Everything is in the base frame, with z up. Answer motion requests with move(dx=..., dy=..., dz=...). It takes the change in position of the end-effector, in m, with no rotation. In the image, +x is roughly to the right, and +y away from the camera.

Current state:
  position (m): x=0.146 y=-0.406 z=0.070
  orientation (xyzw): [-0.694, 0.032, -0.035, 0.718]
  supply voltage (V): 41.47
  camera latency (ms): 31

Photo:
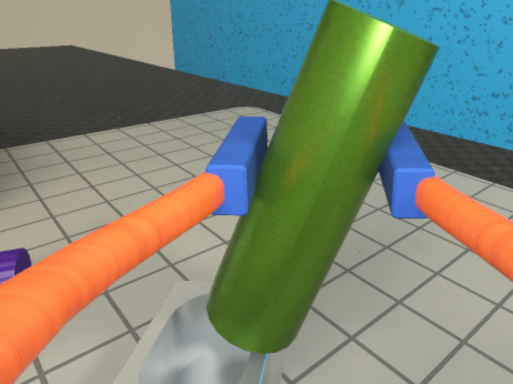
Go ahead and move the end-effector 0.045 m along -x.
move(dx=-0.045, dy=0.000, dz=0.000)

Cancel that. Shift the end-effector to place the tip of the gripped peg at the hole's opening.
move(dx=-0.012, dy=-0.007, dz=-0.007)
